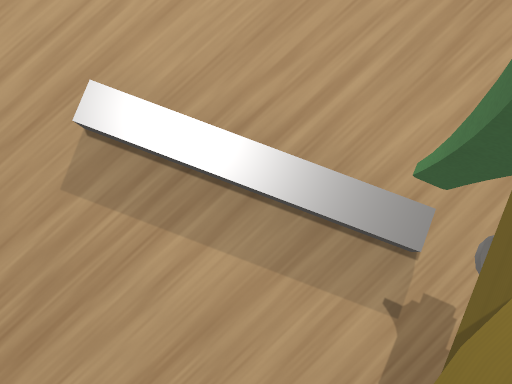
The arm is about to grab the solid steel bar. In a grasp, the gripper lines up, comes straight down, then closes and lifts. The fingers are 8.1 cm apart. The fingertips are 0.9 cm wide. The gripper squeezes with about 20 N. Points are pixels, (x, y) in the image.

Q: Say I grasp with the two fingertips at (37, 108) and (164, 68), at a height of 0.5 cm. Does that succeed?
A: No
